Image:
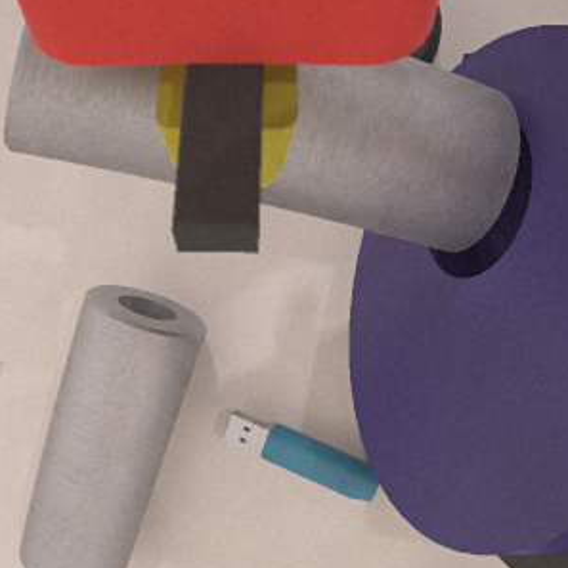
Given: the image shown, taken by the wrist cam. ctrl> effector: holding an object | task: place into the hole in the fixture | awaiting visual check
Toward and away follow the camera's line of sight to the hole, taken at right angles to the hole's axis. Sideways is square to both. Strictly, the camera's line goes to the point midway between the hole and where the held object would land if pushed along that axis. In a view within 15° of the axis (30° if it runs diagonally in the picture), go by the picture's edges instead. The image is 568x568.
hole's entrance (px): [474, 193]
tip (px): [467, 169]
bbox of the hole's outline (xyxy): [424, 110, 532, 278]
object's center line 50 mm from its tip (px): [227, 98]
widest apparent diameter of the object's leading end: 168 px
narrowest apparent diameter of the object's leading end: 85 px
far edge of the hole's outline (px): [430, 178]
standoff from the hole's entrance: 1.5 mm
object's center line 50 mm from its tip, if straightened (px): [231, 100]
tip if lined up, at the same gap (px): [468, 191]
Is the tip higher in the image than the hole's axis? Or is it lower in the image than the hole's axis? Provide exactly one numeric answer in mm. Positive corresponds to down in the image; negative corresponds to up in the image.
-4.2
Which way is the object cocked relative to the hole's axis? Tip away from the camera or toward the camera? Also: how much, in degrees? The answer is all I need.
toward, 4°
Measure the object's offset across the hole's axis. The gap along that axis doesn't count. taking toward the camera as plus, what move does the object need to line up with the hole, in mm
+2.3 mm
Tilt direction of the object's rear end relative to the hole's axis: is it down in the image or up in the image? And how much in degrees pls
0°
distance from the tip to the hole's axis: 4.8 mm
